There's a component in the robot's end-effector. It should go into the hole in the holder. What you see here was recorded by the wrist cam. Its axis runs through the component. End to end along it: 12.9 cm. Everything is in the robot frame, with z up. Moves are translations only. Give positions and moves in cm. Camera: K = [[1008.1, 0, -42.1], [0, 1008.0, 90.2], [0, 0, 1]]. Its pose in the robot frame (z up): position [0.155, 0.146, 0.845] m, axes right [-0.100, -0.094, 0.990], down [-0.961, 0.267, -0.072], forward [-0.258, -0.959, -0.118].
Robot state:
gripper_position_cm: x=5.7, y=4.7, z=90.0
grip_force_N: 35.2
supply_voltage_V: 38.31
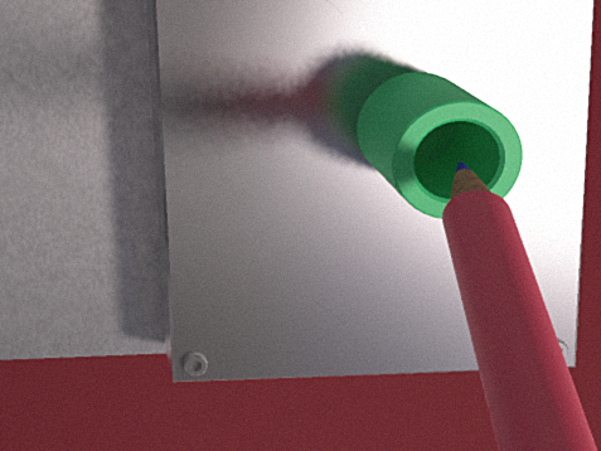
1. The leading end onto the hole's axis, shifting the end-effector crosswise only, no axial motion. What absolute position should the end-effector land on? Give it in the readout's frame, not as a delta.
x=5.7, y=4.7, z=90.0
